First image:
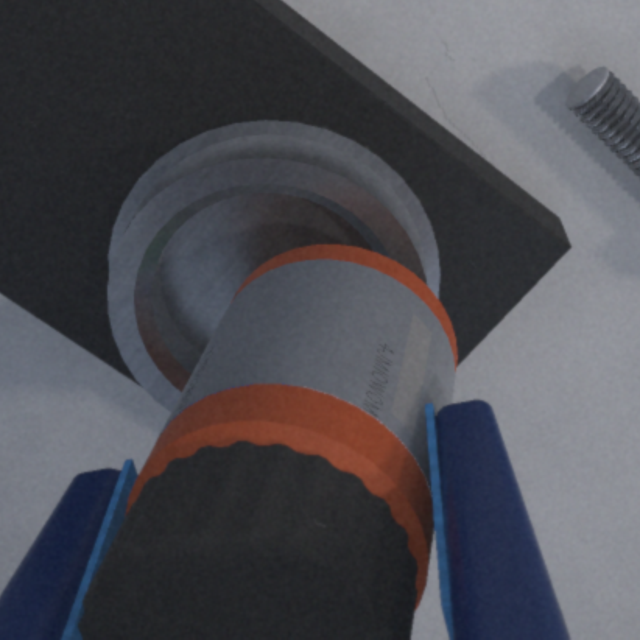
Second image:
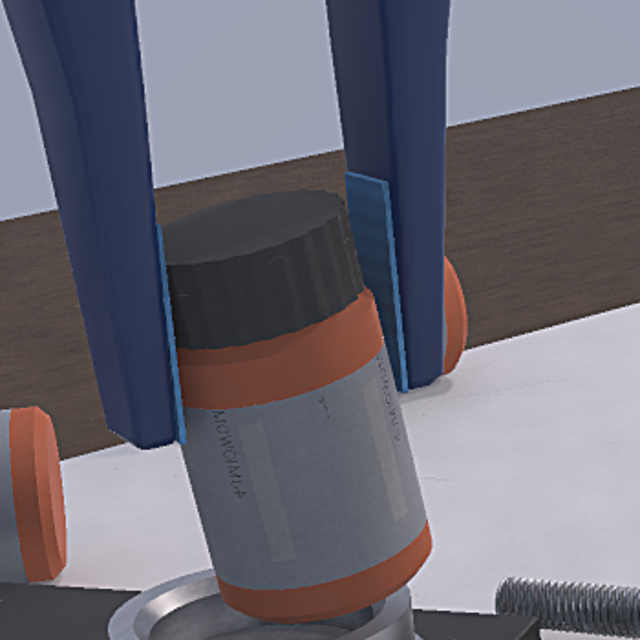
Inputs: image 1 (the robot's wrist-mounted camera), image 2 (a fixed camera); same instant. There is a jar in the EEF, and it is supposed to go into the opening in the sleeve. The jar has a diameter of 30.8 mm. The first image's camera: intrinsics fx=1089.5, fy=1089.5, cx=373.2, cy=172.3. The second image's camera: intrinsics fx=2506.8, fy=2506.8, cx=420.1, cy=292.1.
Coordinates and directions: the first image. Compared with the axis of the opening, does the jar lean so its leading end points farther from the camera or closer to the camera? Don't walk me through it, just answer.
closer

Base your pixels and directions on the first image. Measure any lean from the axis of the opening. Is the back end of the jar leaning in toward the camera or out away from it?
away

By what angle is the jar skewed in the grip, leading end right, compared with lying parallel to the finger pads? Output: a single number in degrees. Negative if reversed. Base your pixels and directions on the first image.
9

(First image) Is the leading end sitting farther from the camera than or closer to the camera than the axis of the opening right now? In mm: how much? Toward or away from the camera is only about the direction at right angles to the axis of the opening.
1.5 mm farther

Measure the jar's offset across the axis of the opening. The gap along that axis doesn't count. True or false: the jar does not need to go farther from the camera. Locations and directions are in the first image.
True

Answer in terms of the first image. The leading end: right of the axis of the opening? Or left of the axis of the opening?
right

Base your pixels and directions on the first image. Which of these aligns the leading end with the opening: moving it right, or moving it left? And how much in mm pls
10.2 mm left
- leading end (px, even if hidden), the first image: x=342, y=341
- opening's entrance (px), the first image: x=268, y=309
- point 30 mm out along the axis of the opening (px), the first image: x=243, y=438
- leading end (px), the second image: x=329, y=578
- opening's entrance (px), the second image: x=259, y=609
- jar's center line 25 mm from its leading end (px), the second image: x=288, y=416
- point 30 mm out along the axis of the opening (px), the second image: x=236, y=406
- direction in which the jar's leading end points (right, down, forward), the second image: [0.22, 0.93, 0.30]
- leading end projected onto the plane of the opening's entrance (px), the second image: x=332, y=603
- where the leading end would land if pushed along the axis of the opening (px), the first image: x=342, y=327

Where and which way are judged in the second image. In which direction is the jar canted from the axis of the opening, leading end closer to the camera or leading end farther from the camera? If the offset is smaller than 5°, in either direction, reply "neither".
neither

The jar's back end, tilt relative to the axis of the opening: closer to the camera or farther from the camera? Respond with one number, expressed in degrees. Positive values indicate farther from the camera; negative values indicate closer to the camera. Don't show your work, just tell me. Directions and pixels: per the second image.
-4
